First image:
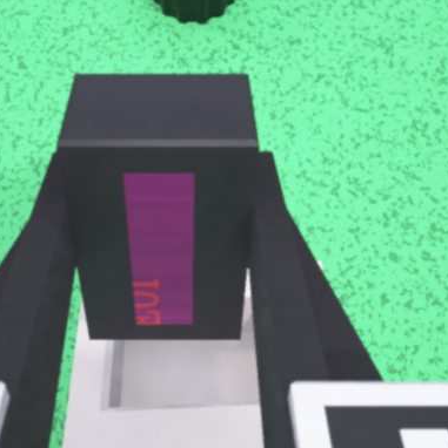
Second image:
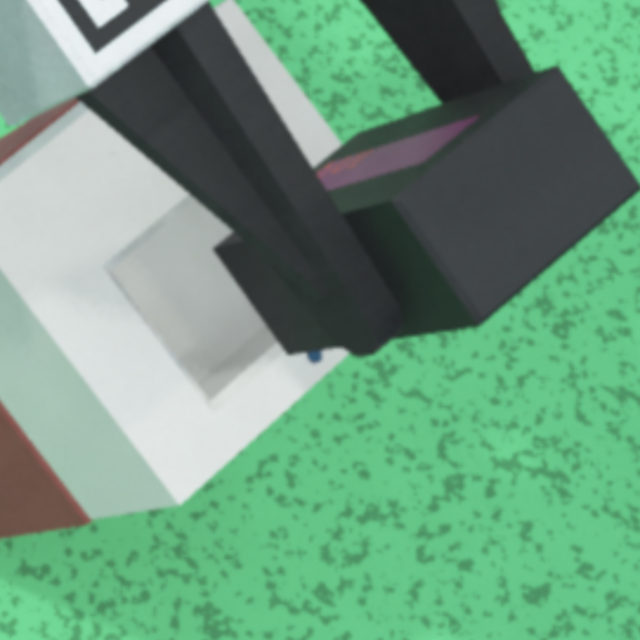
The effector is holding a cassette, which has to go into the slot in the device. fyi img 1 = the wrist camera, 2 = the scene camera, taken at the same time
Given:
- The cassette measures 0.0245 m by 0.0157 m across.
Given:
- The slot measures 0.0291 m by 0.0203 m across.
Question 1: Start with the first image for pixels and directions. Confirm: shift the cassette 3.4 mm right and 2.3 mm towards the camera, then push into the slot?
Not yet. Swing the cassette's back end 4° left, pivoting on its tip. Then make that move, and guide it straight in.
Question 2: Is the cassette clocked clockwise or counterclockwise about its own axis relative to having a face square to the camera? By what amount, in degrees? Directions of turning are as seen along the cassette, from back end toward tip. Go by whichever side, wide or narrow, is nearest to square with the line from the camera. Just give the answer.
clockwise, 3°
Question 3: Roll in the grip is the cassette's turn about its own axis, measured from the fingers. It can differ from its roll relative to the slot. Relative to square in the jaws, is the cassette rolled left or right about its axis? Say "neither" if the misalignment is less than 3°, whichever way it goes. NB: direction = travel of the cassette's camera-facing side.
neither
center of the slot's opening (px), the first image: (191, 344)
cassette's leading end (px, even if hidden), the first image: (166, 300)
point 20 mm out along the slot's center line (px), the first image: (184, 279)
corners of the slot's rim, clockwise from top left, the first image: (115, 300), (264, 292), (279, 396), (107, 404)
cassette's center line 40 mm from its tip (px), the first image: (160, 118)
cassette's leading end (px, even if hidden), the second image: (320, 243)
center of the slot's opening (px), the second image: (245, 265)
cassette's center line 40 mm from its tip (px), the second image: (509, 196)
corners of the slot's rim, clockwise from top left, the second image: (114, 268), (275, 134), (372, 261), (214, 400)
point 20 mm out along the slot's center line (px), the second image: (327, 234)
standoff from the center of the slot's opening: 11.4 mm
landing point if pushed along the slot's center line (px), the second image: (274, 260)
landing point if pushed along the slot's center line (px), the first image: (171, 335)
